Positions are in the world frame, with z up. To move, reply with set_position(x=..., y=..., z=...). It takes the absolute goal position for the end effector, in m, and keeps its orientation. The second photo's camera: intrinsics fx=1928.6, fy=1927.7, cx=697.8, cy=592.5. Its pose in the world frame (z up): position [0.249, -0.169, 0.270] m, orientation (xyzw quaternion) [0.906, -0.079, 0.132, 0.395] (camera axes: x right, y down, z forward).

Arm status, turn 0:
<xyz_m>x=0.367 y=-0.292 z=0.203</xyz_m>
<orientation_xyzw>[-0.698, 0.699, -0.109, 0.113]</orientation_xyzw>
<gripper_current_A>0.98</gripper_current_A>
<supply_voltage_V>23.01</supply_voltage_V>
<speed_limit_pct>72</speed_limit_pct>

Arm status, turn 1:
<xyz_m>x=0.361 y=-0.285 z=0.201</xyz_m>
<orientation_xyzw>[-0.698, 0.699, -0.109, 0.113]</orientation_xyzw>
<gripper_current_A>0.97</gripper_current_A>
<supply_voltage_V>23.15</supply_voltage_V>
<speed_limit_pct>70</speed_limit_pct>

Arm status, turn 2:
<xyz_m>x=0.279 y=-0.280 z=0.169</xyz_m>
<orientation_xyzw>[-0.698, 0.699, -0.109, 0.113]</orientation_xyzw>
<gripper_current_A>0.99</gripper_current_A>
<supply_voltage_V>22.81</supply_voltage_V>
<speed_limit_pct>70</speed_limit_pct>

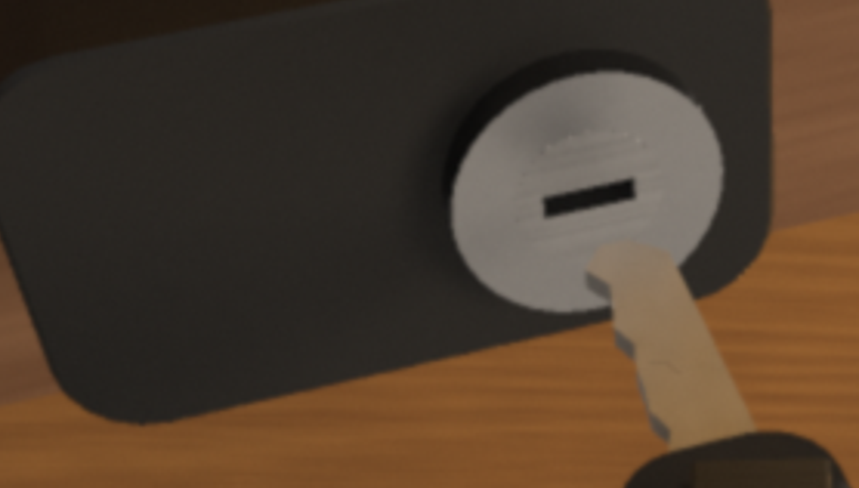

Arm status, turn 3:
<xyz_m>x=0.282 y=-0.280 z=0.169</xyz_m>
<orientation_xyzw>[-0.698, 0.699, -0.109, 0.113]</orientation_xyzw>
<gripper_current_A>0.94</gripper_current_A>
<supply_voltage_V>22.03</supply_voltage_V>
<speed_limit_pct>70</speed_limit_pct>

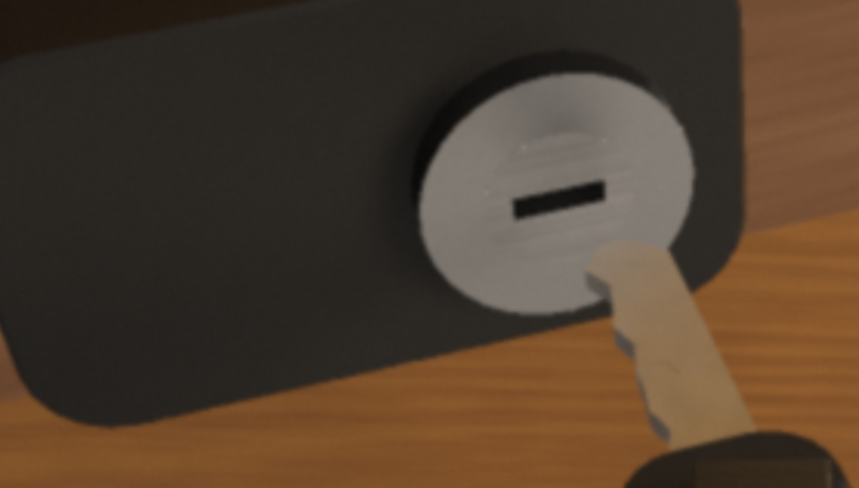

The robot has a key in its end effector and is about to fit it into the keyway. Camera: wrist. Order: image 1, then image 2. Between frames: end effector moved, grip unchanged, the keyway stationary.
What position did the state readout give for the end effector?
x=0.282 y=-0.280 z=0.169
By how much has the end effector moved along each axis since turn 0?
x=-0.085 y=0.012 z=-0.034
